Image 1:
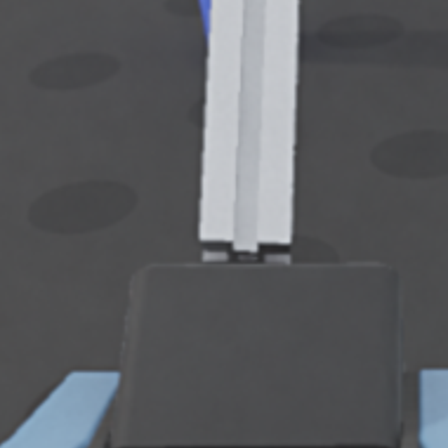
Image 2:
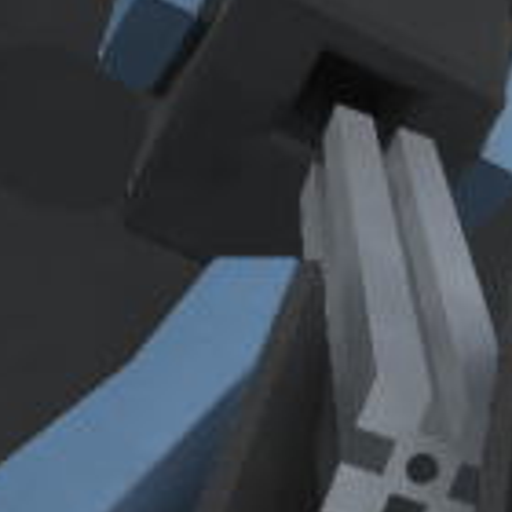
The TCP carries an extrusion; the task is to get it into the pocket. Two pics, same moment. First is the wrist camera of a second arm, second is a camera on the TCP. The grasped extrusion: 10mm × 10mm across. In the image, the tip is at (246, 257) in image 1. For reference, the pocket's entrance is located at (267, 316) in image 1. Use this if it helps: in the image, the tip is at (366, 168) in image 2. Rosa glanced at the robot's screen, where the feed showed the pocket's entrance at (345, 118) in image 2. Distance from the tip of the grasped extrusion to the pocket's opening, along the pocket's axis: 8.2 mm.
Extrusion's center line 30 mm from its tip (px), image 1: (255, 27)
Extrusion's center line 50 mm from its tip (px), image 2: (397, 335)
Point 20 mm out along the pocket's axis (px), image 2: (327, 220)
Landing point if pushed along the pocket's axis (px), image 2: (372, 128)
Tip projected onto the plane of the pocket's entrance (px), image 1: (241, 314)

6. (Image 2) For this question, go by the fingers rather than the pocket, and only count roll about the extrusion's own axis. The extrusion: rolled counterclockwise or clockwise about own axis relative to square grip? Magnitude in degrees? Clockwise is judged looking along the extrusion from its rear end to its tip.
Clockwise, 24°

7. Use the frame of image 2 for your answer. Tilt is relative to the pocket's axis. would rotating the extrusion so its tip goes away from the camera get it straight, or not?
no

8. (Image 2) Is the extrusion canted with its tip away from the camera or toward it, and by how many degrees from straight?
Tip away from the camera, 16°

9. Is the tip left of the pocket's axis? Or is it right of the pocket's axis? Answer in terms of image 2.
Right

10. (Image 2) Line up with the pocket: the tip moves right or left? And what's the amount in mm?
Left, 3 mm

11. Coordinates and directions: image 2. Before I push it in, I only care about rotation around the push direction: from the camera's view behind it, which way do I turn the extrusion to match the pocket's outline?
Clockwise

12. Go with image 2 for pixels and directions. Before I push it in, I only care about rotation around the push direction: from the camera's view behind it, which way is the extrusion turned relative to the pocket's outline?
Counterclockwise

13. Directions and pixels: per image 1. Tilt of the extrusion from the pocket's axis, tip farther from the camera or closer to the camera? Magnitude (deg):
Farther, 17°

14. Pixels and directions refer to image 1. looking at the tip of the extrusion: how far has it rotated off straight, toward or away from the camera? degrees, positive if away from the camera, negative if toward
+17°

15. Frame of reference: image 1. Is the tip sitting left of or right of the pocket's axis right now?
Left

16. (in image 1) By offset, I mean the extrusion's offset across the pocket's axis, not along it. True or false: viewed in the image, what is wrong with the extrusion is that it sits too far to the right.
False
